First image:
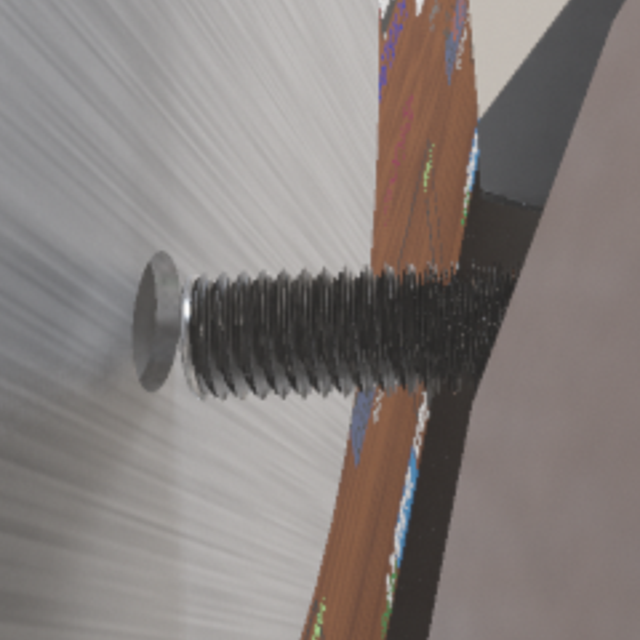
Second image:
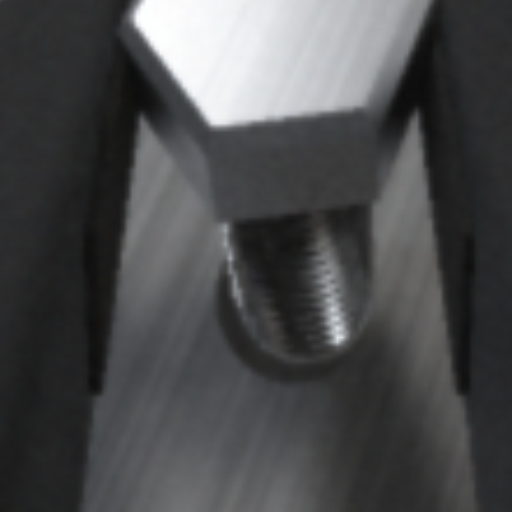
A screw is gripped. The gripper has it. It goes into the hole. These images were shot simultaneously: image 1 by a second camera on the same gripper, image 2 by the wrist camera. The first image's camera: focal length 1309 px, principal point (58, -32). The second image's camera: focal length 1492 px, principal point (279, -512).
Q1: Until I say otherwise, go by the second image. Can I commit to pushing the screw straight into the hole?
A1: Not yet. Swing the screw's back end 8 degrees right and 5 degrees to the near side, pivoting on its tip. Move the screw 0.9 mm left. Then guide it straight in.

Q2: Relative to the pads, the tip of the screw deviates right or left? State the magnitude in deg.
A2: 3 degrees right
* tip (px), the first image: (192, 336)
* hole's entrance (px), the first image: (157, 321)
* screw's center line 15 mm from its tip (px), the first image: (385, 329)
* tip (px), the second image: (306, 291)
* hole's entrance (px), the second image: (292, 297)
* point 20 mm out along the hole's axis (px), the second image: (312, 198)
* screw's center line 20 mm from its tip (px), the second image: (290, 149)
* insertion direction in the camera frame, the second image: [-0.06, 0.70, 0.71]
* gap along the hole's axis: 3.2 mm
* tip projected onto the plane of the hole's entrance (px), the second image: (303, 305)
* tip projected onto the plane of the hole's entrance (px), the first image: (155, 332)

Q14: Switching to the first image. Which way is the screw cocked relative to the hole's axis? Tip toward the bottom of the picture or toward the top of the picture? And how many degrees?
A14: 8 degrees down

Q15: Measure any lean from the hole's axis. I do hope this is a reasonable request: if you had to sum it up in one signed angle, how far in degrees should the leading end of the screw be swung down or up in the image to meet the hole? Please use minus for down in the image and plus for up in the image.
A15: +8°
